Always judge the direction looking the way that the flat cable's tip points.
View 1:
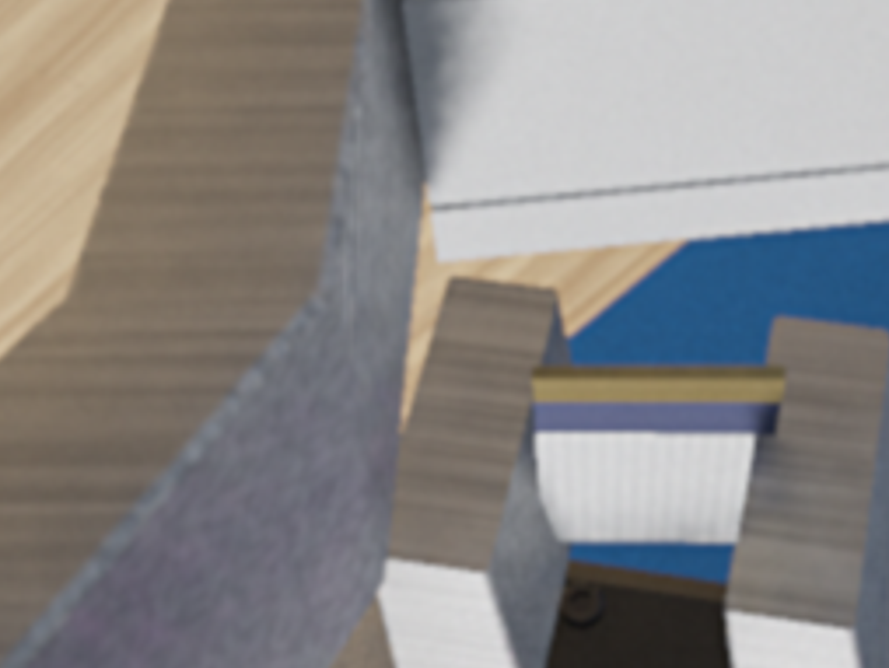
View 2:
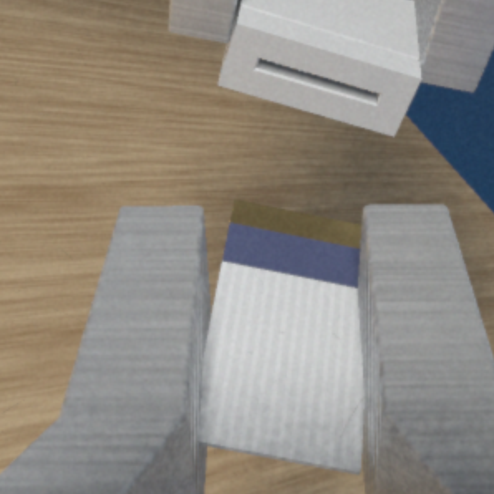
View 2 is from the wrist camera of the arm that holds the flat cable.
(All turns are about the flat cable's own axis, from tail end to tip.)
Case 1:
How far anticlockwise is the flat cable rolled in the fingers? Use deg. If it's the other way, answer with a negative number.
-10

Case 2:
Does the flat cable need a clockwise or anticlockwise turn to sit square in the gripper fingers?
anticlockwise

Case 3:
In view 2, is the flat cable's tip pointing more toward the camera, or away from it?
away
